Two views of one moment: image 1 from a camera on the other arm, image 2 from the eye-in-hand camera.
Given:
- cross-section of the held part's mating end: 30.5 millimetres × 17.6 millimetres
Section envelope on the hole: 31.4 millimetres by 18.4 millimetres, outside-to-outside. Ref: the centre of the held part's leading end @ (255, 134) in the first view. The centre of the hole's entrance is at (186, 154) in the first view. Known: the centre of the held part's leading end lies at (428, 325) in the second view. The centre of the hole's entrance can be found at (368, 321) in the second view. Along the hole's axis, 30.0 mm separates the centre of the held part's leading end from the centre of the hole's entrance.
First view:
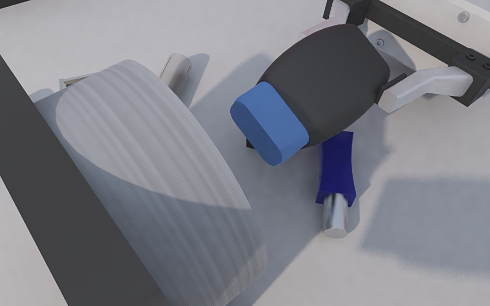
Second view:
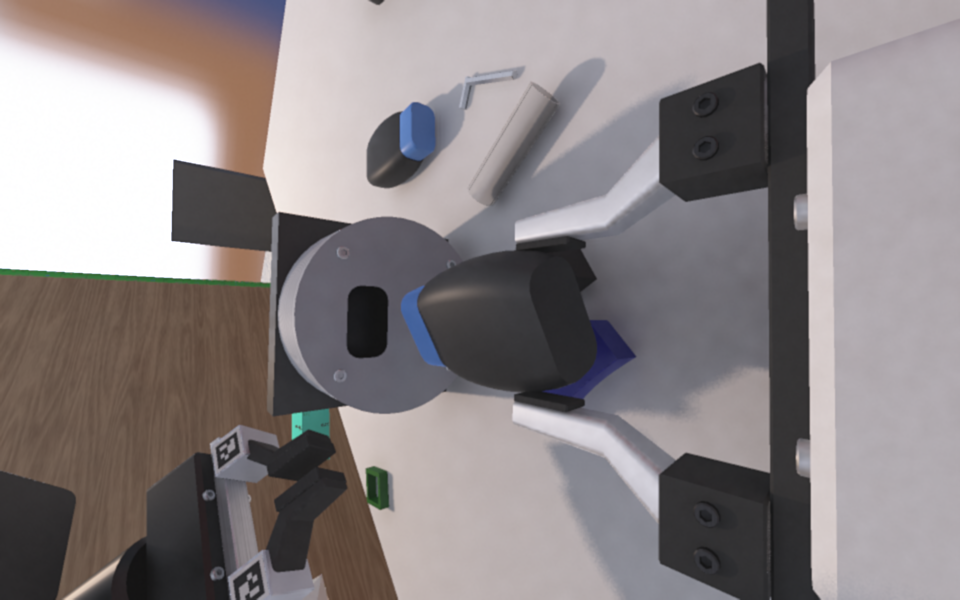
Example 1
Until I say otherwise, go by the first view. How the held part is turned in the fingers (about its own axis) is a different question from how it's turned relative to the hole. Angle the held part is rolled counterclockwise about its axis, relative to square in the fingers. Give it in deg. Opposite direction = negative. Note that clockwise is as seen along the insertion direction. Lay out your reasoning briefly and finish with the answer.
Across its tip, its midline runs from (232, 105) to (277, 163)
Square in the fingers, that would run from (230, 114) to (281, 156)
So it's rolled about 26° counterclockwise
=> 26
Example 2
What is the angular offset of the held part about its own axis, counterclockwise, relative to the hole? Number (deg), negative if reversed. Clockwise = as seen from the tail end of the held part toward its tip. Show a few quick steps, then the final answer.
Across its tip, its midline runs from (232, 105) to (277, 163)
Matched to the hole, that would run from (230, 114) to (281, 156)
So it's rolled about 26° counterclockwise
=> 26
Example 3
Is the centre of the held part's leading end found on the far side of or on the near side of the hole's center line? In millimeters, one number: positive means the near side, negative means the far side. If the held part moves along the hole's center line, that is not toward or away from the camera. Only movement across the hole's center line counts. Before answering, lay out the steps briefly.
The first view: tip at (255, 134), hole at (186, 154)
The second view: tip at (428, 325), hole at (368, 321)
Let g be the gap along the axis, d the offset away from the first view's camera, and s the offset downward in the first view
s ≈ 7.4 mm
In the first view it looks 26.6 mm out along the axis: 0.97 g - 0.25 d + 0.01 s = 26.6
In the second view it looks 22.9 mm out along the axis: 0.38 g + 0.75 d + 0.54 s = 22.9
Solving: g = 29.9 mm, d = 10.0 mm
=> -10.0
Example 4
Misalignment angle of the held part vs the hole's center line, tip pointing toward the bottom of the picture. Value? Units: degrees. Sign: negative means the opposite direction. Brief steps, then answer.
Tip at (255, 134)
50 mm back along its center line: (336, 74)
If it were straight, that would be at (341, 77)
The difference has a component of 5.0 px toward the top of the picture
At about 2.26 px/mm, that's 5.0 / 2.26 = 2.2 mm
Its tail end leans asin(2.2 / 50) = 3° that way, so its tip points toward the bottom of the picture
=> 3
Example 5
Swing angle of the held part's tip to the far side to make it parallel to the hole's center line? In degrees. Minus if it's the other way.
1
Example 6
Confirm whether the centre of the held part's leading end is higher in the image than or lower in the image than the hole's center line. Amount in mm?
Lower, 7.4 mm
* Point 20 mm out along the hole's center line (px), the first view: (232, 125)
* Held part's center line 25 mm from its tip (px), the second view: (466, 323)
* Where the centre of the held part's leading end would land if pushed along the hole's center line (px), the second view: (394, 323)
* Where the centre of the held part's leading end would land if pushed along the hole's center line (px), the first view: (191, 176)
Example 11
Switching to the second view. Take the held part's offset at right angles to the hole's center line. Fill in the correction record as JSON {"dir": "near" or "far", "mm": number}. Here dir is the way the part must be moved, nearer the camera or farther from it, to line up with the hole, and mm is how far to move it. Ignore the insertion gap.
{"dir": "near", "mm": 12.5}
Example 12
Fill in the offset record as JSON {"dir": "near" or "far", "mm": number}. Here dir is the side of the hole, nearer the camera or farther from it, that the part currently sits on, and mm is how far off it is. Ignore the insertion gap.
{"dir": "far", "mm": 12.5}
